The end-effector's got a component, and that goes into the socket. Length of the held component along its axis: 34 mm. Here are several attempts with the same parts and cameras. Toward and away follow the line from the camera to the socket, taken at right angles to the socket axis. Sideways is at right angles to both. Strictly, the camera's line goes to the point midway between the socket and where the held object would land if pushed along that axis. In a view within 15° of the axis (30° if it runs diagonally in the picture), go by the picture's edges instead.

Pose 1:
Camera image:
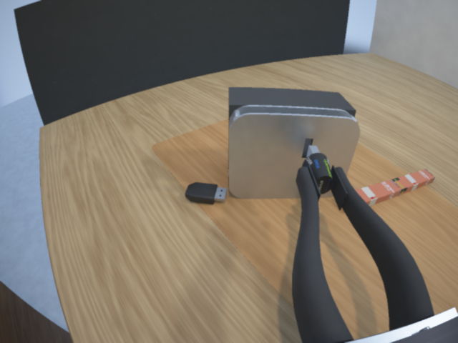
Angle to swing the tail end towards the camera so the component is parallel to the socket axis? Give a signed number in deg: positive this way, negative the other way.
0.0
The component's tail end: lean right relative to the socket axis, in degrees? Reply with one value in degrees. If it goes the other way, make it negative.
0.0
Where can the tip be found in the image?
(310, 154)
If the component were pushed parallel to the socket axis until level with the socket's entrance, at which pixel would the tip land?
(307, 148)

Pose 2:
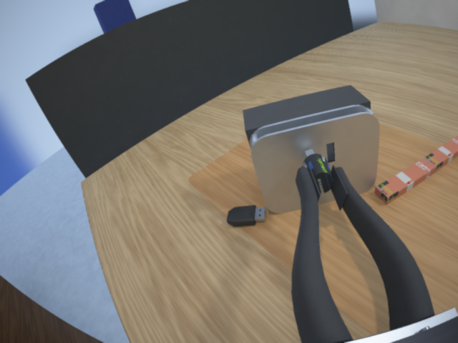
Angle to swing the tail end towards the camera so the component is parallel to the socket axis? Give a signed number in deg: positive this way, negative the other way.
-8.6
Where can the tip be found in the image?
(311, 159)
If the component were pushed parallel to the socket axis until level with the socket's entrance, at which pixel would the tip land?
(310, 157)

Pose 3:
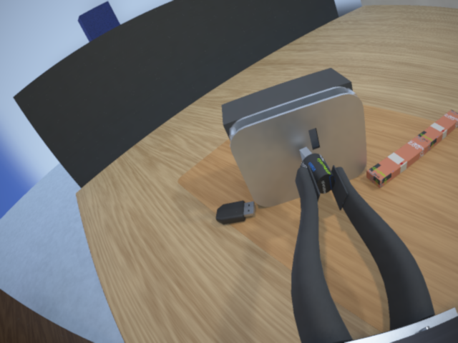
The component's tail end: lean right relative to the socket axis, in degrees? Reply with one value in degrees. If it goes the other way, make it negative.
7.8
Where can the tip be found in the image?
(304, 157)
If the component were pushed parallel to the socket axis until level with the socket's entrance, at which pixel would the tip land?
(303, 154)

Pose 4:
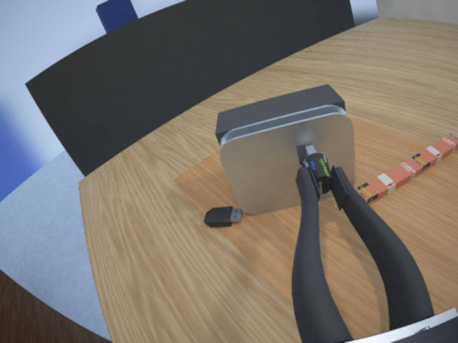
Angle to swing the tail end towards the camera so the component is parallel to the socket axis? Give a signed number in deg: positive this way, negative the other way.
1.4
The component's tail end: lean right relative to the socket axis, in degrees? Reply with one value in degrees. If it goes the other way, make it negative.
1.1
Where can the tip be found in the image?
(310, 154)
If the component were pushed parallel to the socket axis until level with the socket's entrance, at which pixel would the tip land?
(309, 153)
